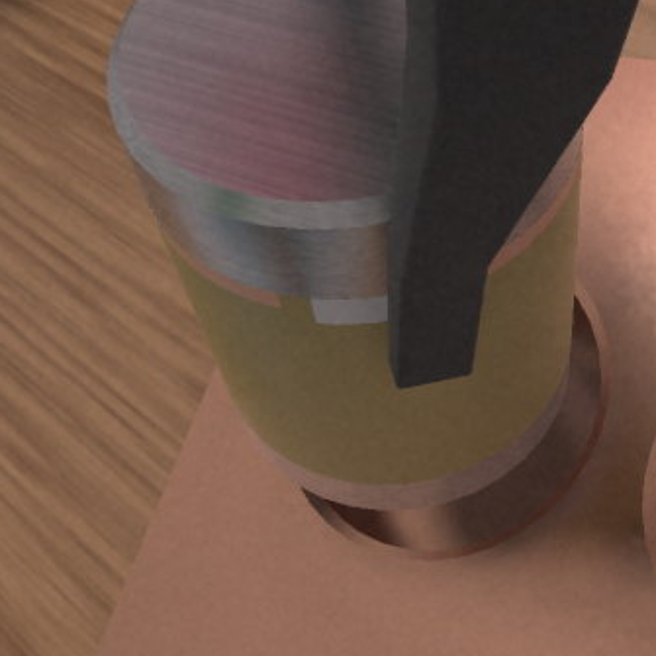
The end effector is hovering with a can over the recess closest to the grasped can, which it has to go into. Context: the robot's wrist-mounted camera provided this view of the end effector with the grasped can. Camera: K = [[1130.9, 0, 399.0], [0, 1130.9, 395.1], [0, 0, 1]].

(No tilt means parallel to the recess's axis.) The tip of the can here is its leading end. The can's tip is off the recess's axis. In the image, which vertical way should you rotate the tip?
Up
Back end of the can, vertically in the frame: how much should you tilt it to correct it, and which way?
12°, down
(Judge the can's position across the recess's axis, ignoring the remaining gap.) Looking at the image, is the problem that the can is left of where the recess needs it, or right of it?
It's left of it.
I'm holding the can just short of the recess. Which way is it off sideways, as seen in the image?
Left.
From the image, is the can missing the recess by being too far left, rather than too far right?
Yes
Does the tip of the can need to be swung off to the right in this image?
Yes.
